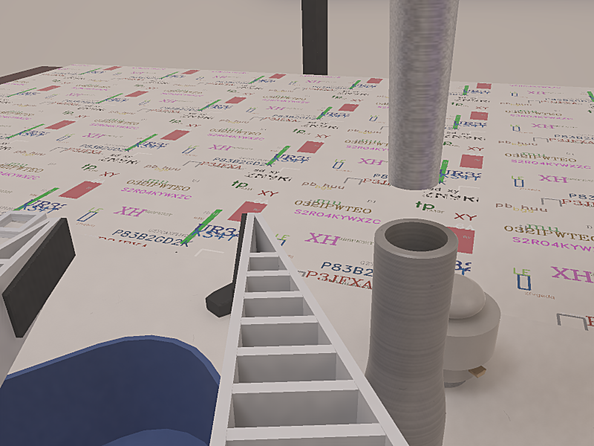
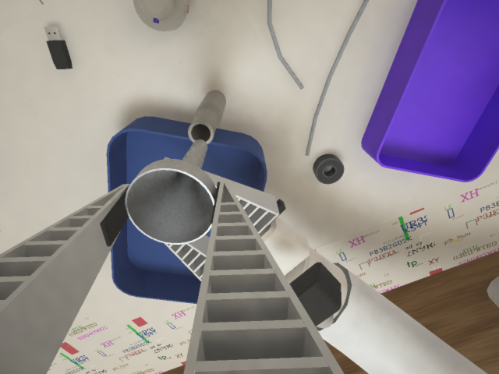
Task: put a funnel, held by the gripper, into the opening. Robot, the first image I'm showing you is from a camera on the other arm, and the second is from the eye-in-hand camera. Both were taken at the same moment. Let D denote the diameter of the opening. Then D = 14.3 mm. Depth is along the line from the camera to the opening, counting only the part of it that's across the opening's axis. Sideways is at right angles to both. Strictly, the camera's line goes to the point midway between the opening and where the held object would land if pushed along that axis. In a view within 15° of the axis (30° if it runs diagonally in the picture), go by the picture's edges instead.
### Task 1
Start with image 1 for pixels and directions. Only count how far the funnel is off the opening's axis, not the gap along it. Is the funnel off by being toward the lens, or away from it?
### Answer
Toward the lens, 4.5 mm.
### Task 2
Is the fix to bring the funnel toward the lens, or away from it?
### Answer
Away from the lens, 4.5 mm.
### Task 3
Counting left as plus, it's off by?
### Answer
1.6 mm
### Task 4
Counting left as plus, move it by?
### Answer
-1.6 mm
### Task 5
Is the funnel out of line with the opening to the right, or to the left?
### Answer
left
